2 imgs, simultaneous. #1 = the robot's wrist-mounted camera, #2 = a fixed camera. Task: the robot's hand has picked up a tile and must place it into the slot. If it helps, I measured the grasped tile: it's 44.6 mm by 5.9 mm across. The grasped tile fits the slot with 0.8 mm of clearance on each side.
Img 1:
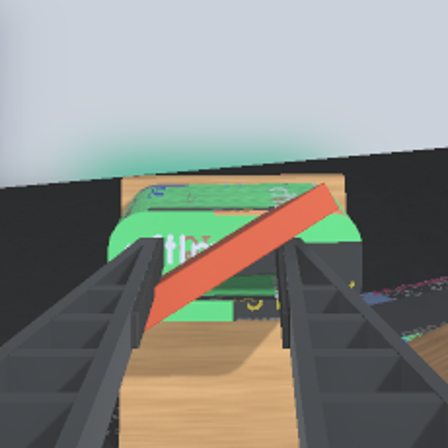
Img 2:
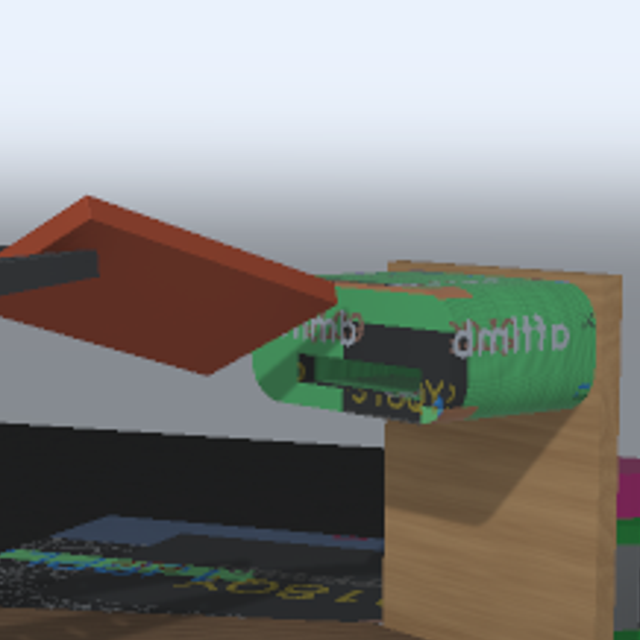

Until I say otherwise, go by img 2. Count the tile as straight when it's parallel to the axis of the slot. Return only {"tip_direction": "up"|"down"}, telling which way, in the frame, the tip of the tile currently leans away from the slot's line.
{"tip_direction": "down"}

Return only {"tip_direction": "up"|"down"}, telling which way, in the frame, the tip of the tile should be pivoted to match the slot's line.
{"tip_direction": "up"}

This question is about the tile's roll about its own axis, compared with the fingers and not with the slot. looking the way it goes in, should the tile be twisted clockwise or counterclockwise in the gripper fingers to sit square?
clockwise

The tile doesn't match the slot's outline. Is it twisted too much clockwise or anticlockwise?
anticlockwise

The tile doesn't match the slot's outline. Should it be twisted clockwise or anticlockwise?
clockwise

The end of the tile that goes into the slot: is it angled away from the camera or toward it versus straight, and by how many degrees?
Away from the camera, 9.3°

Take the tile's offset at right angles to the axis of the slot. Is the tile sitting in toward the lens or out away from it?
out

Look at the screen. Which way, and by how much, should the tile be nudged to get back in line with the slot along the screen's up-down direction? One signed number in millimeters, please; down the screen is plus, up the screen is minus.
+12.7 mm

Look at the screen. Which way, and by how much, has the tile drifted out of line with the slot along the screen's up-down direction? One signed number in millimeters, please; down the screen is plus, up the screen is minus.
-12.7 mm

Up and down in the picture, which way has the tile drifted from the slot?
Up
